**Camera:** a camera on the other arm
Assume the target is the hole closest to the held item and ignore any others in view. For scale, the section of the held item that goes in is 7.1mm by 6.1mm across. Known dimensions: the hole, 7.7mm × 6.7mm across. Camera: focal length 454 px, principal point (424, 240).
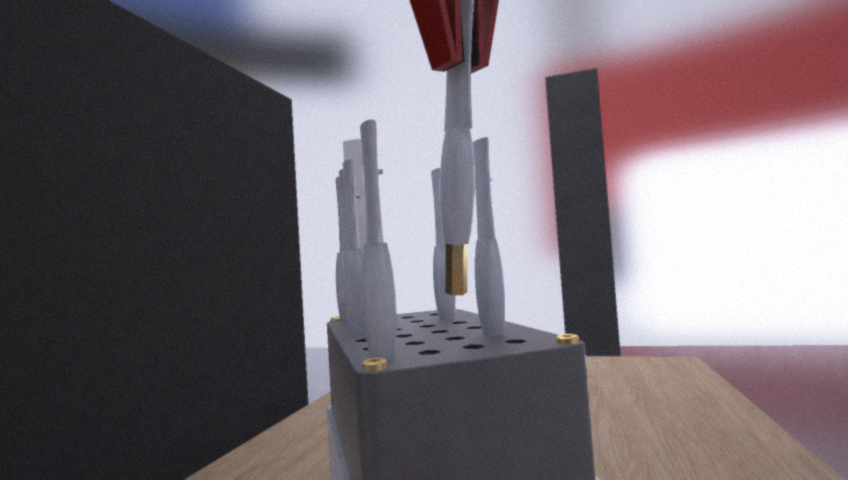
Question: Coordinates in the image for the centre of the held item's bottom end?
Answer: (456, 293)
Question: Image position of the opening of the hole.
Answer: (473, 346)
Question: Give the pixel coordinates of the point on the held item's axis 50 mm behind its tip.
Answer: (457, 131)
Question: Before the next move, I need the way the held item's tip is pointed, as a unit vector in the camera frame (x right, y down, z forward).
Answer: [0.00, 0.99, 0.12]
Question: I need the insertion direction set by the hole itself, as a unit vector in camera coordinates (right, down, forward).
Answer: [0.07, 1.00, -0.04]
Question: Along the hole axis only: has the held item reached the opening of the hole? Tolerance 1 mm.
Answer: No
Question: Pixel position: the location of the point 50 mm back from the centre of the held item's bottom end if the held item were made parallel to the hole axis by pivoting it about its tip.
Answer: (445, 136)
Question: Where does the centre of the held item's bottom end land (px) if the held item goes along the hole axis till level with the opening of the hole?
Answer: (460, 349)
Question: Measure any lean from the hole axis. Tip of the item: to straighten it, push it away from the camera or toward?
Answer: Toward
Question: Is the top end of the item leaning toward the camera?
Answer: Yes
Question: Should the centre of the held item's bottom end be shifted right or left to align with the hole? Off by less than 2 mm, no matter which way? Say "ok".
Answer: Right
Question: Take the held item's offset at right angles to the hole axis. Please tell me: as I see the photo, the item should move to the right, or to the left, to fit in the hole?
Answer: To the right
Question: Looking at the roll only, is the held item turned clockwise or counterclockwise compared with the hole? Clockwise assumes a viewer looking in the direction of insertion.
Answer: Counterclockwise
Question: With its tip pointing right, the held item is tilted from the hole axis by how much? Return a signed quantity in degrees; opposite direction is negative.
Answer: -4.4
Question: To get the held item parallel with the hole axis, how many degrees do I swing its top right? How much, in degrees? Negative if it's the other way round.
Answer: -4.4
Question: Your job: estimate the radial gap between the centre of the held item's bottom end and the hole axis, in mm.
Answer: 5.0 mm
